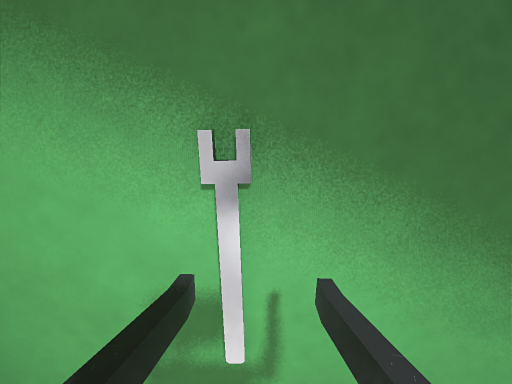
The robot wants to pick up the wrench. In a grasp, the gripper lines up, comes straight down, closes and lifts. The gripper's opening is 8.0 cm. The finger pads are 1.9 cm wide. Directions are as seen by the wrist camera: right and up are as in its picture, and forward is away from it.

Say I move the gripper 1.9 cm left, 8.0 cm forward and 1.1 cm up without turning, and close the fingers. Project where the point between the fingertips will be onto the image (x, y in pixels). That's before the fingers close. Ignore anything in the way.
[237, 245]

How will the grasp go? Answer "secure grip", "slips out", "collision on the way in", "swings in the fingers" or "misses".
misses

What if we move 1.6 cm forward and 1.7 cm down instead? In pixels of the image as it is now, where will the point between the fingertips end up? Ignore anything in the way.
[255, 303]

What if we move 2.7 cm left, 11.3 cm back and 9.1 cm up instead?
[103, 46]
